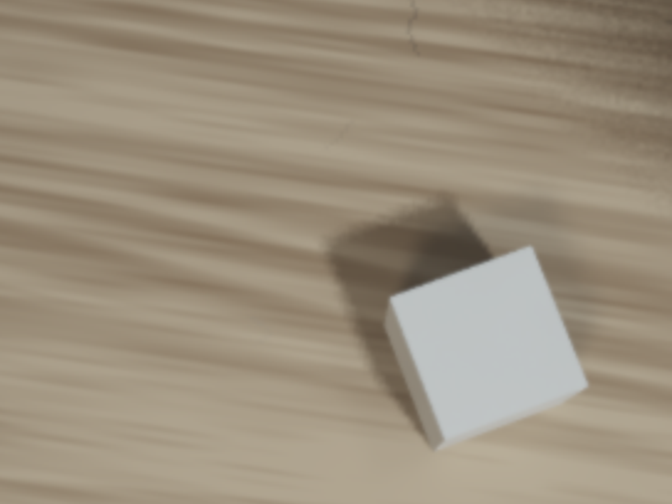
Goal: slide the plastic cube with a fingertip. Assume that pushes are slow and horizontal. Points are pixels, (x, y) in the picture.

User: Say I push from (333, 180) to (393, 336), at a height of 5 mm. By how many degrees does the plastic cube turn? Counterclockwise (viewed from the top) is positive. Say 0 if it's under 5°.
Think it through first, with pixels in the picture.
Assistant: In the picture, it goes mostly down.
The center of mass is at (479, 353). Projected to the push's height, it's at (475, 359).
The push's line passes left of the center of mass.
Pushing down, left of the center of mass, turns it counterclockwise.
Answer: 44
